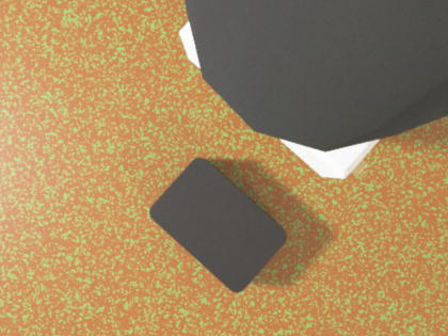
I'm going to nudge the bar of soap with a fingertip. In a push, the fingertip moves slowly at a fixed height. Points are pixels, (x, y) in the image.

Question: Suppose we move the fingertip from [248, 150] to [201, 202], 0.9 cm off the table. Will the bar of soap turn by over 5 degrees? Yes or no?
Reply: Yes
